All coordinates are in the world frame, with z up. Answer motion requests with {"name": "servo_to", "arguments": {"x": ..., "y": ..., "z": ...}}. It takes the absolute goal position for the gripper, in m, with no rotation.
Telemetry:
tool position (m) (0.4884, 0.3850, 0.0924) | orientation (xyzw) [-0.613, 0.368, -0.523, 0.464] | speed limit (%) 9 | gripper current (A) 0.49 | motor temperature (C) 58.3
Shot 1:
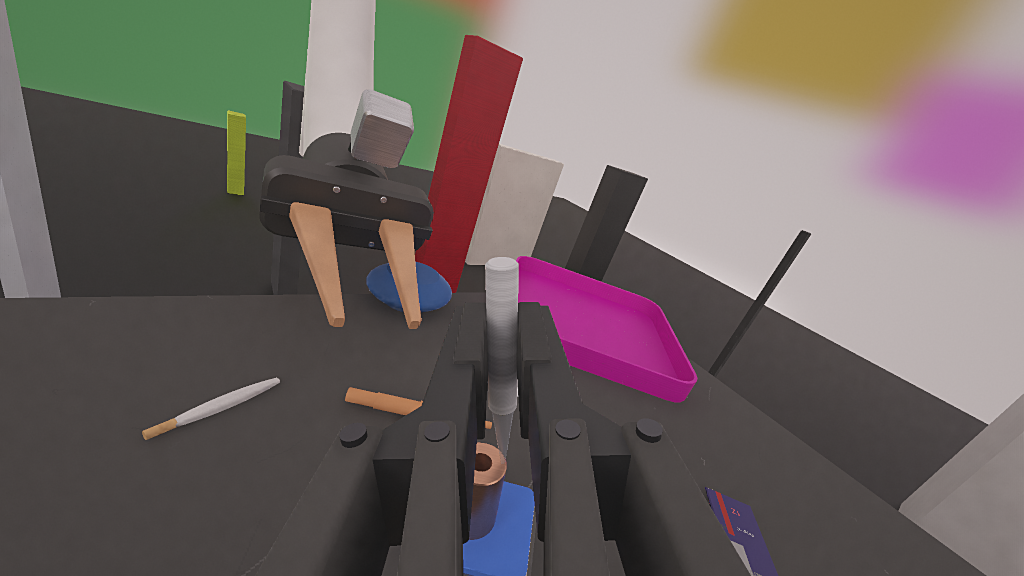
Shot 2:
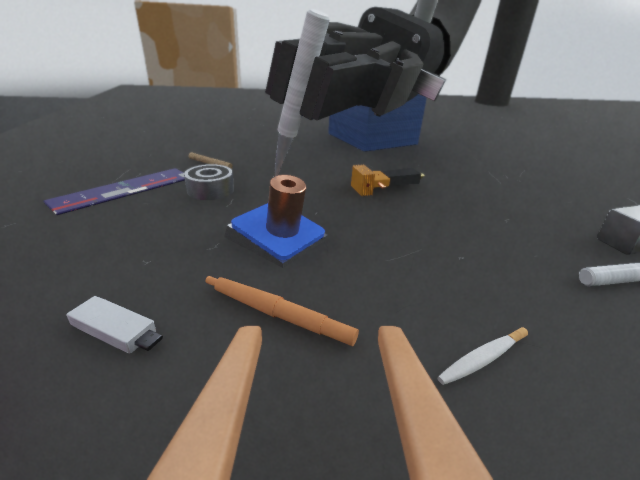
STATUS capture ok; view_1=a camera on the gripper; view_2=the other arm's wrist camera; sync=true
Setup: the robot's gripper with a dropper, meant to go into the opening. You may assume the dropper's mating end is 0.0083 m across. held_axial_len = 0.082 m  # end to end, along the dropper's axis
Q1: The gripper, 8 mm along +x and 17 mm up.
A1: {"name": "servo_to", "arguments": {"x": 0.4964, "y": 0.3850, "z": 0.1094}}
